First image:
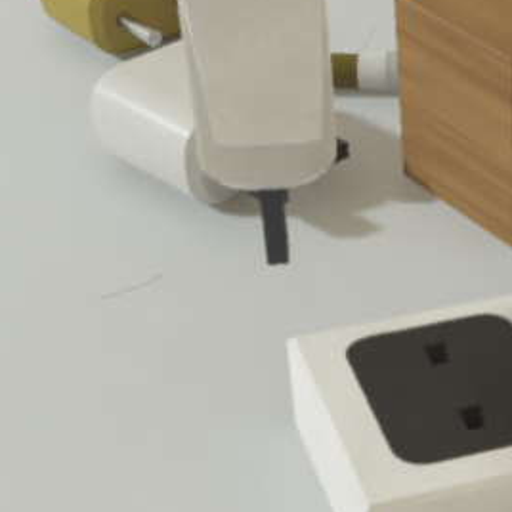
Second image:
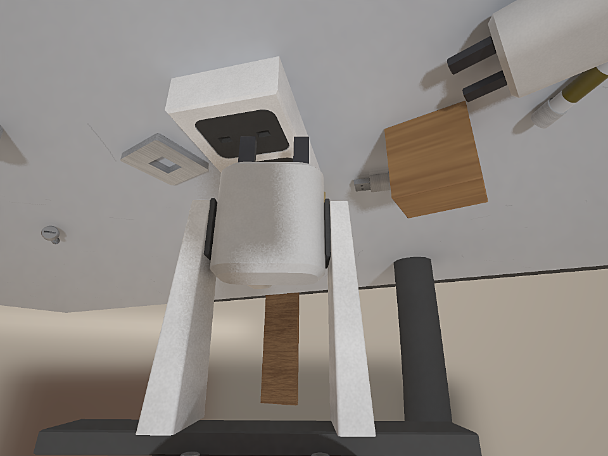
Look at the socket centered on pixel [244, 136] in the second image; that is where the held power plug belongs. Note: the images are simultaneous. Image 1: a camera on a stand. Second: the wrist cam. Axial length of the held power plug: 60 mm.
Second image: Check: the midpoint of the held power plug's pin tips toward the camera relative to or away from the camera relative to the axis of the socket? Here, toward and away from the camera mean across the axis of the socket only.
Toward

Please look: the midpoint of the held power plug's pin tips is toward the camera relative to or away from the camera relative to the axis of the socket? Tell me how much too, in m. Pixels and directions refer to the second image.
Toward, 0.0343 m

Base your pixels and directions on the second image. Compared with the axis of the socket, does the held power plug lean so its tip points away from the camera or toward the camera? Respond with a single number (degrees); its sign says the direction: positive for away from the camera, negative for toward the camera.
0

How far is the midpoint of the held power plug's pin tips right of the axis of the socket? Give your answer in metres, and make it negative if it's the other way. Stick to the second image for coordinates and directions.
+0.0144

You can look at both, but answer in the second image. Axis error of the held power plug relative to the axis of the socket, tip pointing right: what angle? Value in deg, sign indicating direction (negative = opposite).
0

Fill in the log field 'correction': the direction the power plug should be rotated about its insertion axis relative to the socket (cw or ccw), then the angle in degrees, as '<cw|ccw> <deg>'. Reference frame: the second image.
ccw 13

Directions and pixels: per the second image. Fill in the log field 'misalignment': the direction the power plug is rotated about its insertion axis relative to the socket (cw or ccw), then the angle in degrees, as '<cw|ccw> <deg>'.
cw 13
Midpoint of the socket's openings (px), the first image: (456, 384)
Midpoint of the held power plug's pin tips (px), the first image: (278, 226)
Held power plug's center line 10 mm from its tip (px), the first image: (273, 179)
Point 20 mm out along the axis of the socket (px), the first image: (453, 295)
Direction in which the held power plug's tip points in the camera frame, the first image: [-0.01, 0.79, 0.61]
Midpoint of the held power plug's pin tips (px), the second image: (275, 138)
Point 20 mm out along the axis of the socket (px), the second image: (241, 169)
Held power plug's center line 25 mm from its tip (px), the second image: (272, 191)
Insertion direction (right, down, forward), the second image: [0.01, -0.93, 0.37]
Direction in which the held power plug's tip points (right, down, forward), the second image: [0.01, -0.93, 0.37]
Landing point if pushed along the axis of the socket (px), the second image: (277, 92)
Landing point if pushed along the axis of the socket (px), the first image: (290, 335)
